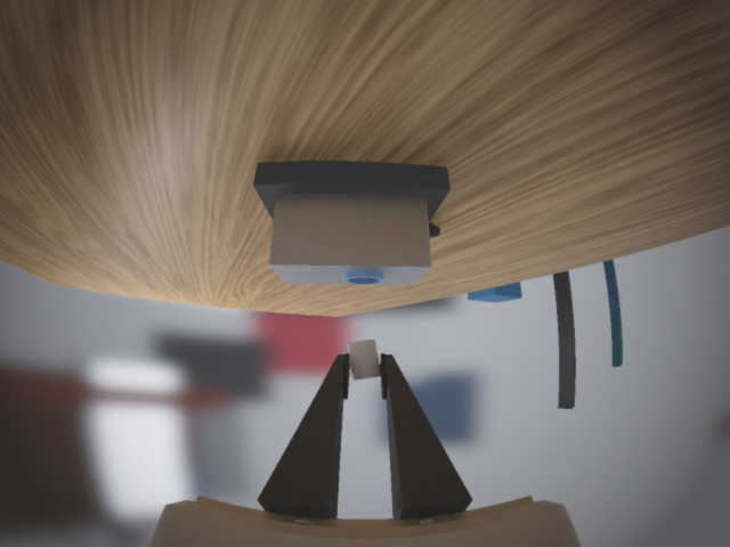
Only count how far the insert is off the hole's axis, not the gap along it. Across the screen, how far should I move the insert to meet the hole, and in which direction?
1.6 mm to the right

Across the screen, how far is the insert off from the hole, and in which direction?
1.6 mm to the left

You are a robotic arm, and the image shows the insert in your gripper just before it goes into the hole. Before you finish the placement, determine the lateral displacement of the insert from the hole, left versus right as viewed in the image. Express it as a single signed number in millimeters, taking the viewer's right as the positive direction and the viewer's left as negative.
-1.6 mm

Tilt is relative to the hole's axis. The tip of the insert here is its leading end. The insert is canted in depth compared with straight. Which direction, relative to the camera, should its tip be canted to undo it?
Toward the camera

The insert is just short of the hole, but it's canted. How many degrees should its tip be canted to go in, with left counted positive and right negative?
-9°
